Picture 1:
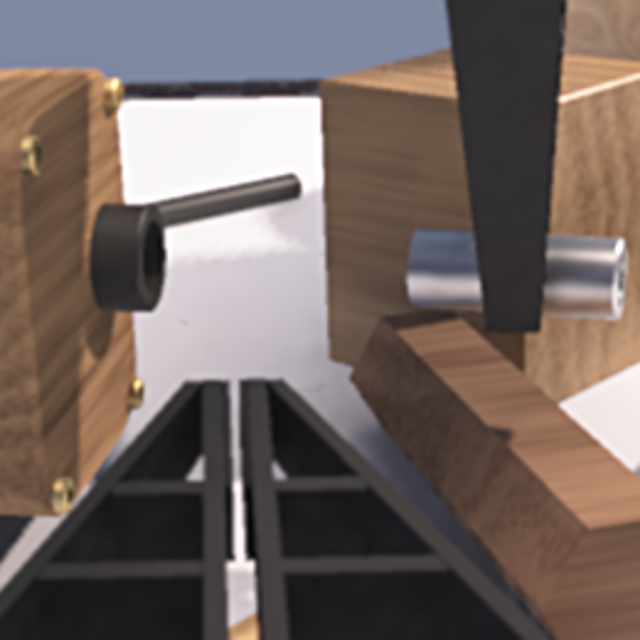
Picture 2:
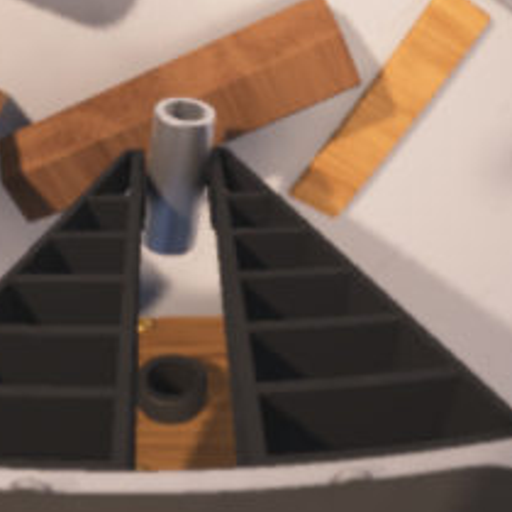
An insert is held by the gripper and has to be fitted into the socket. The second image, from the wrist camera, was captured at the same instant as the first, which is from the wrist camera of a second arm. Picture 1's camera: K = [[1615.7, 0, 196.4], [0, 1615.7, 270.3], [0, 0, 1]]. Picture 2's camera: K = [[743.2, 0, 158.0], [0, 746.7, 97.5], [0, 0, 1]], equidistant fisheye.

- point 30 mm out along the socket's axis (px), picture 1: [338, 260]
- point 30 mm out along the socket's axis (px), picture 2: [169, 285]
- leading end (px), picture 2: [168, 239]
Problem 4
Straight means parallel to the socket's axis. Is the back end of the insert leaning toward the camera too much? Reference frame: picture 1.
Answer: Yes
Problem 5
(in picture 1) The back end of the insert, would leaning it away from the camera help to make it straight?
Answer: Yes
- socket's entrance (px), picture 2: [171, 377]
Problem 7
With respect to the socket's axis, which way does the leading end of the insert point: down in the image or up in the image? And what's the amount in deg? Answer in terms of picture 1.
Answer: 2° up
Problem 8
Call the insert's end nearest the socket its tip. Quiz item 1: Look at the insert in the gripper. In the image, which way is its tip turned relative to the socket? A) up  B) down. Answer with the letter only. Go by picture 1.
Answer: A
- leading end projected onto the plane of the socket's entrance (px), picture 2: [171, 375]
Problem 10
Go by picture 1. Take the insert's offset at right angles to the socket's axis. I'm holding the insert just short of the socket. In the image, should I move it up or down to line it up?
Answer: up
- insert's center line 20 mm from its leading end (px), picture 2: [179, 158]
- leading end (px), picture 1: [417, 267]
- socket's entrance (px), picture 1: [153, 257]
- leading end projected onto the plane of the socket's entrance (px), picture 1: [153, 263]
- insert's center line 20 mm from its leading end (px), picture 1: [548, 275]
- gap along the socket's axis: 42 mm
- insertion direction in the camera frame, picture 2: [0.03, 0.90, 0.43]
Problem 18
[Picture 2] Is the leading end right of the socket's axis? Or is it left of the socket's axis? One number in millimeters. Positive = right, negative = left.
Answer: 0
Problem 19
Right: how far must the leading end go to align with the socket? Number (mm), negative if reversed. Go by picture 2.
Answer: 0
